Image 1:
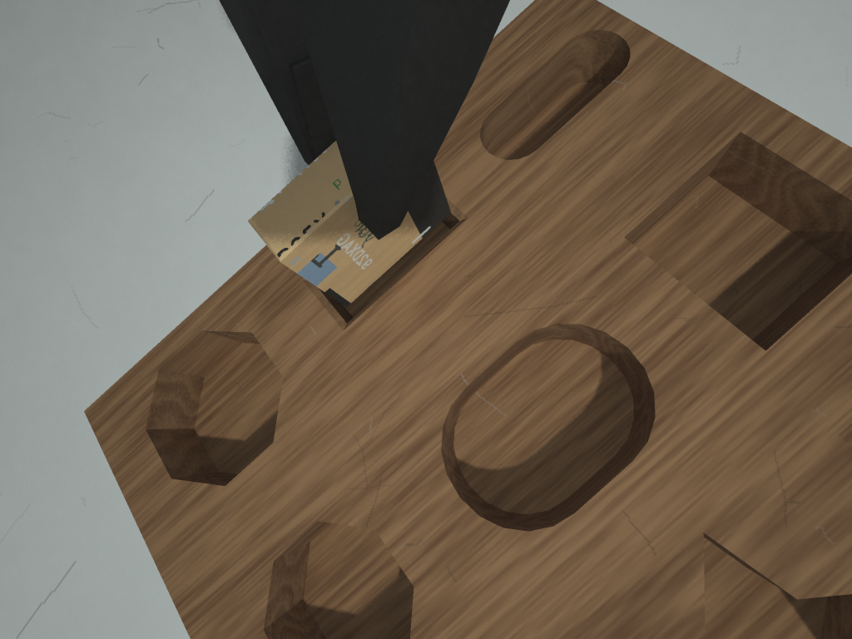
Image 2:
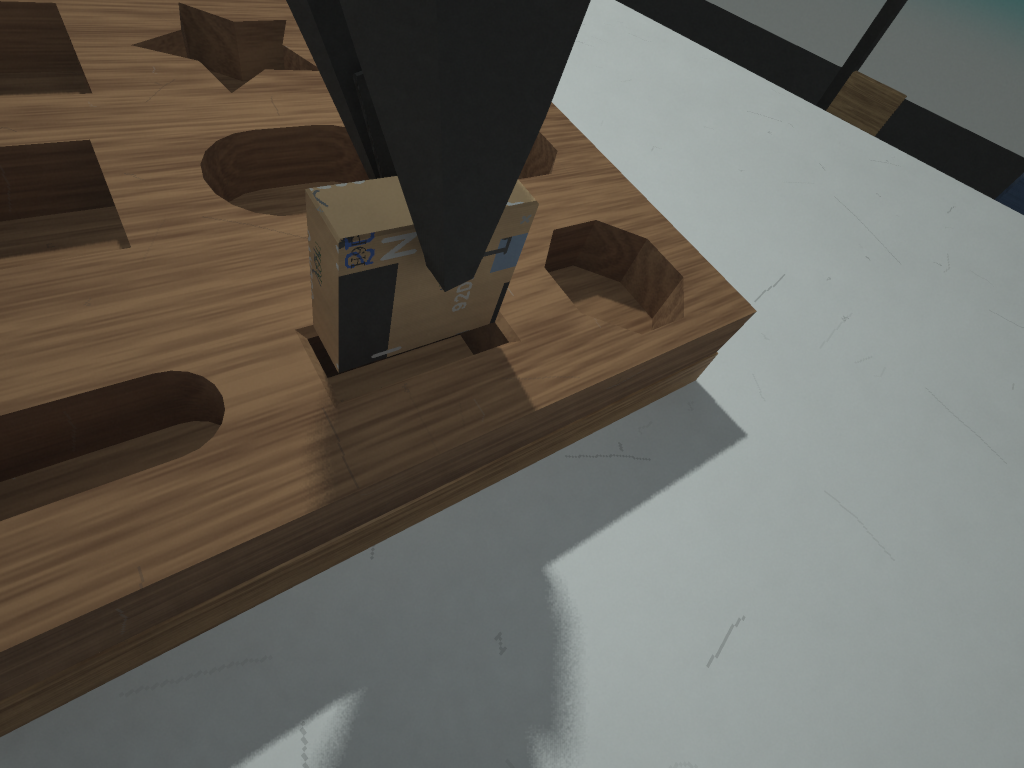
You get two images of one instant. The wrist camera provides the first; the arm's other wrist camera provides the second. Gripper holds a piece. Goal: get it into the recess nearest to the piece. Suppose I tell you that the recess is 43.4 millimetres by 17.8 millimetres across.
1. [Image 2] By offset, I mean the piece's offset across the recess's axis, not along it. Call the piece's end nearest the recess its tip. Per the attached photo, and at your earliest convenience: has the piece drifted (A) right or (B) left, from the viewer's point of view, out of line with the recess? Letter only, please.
B
